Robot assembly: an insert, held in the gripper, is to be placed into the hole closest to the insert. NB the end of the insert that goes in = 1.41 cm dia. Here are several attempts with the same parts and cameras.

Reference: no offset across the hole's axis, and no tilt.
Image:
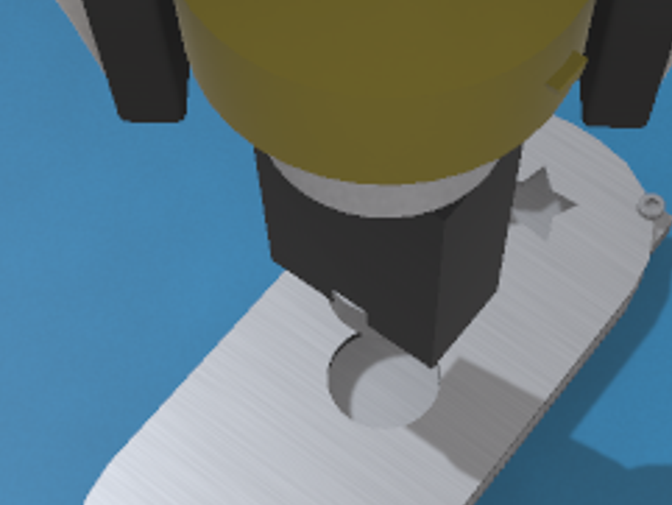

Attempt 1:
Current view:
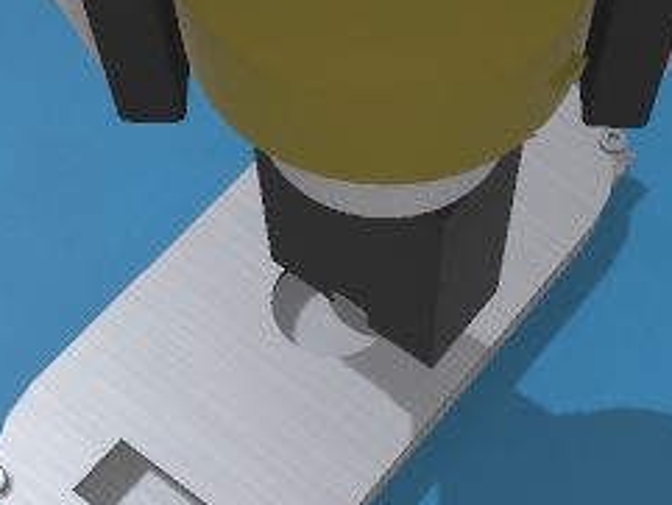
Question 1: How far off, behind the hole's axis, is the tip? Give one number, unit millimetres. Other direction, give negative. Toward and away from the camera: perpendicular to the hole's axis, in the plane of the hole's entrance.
-4
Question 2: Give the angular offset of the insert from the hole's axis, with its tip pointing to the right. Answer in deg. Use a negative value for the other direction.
4.5
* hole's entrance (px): (331, 302)

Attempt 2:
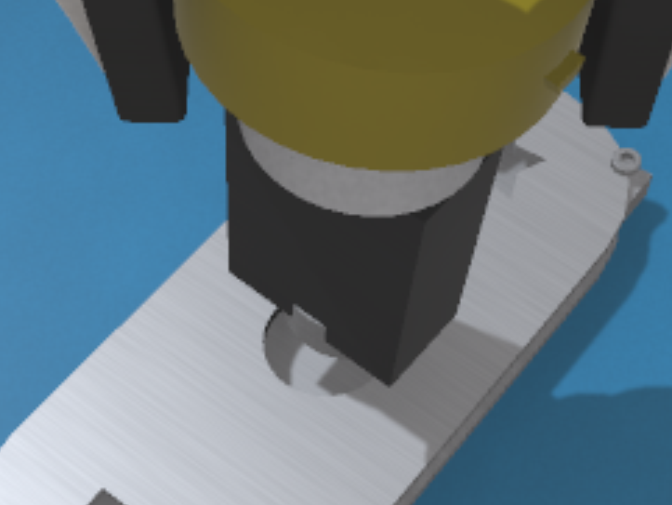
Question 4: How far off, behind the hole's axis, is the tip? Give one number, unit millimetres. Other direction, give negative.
0
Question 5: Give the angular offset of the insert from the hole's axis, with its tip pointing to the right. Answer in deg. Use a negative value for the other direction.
-5.6
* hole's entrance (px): (326, 340)

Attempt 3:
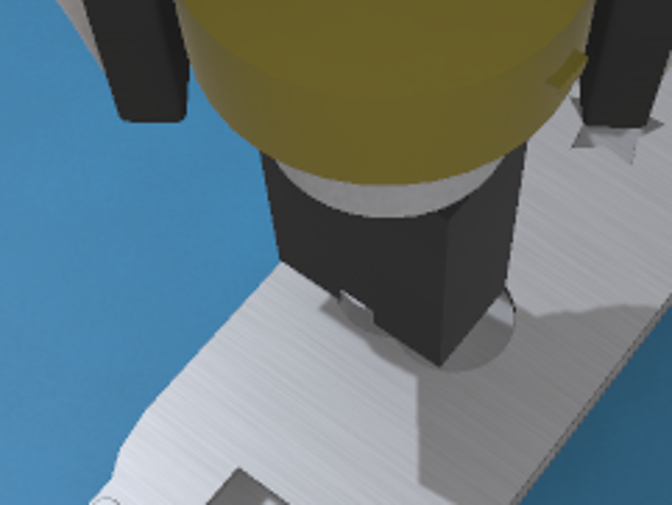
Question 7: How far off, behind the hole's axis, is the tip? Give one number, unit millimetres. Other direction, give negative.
1
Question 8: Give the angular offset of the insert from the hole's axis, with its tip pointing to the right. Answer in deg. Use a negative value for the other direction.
0.5
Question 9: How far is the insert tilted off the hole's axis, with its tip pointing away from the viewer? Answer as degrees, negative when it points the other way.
0.1
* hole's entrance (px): (452, 314)

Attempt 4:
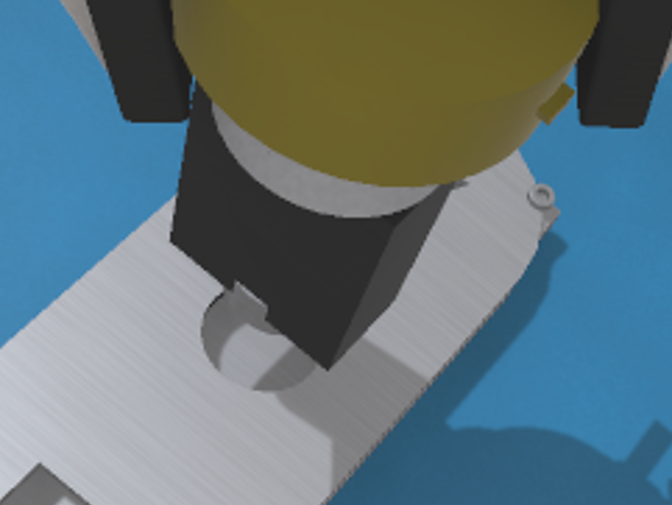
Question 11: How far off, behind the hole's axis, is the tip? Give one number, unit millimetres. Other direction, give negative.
0
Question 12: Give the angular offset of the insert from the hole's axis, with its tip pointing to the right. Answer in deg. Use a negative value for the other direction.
-0.1
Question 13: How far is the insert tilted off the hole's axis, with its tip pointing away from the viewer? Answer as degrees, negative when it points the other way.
0.2
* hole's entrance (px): (262, 336)

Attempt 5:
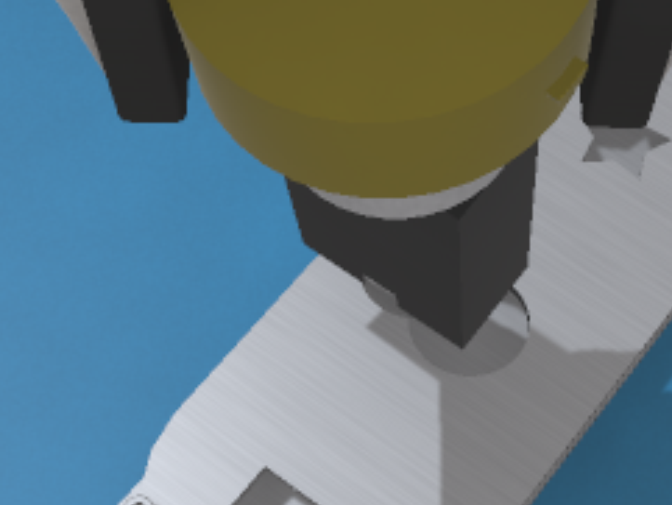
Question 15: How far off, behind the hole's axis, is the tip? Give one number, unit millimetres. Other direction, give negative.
1
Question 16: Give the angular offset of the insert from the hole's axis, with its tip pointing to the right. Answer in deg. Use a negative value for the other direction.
3.8
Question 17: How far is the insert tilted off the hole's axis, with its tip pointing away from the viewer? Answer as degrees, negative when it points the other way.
4.5
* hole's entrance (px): (469, 321)
